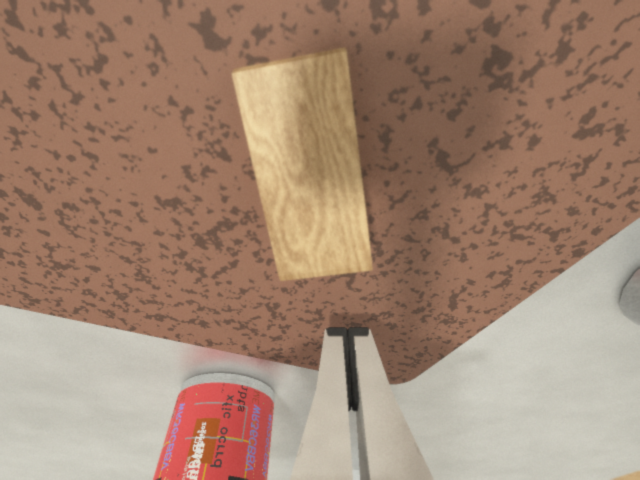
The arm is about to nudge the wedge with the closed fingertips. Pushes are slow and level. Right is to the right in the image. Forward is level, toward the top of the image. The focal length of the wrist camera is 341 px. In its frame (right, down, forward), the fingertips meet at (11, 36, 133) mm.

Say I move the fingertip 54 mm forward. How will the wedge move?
It slides, and turns counterclockwise by about 5° (seen from above).

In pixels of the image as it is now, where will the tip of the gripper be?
(358, 229)

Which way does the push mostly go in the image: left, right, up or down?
up

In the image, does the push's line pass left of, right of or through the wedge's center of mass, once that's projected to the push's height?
Right of it

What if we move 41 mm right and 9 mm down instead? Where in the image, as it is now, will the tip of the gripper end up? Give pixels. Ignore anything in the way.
(445, 314)
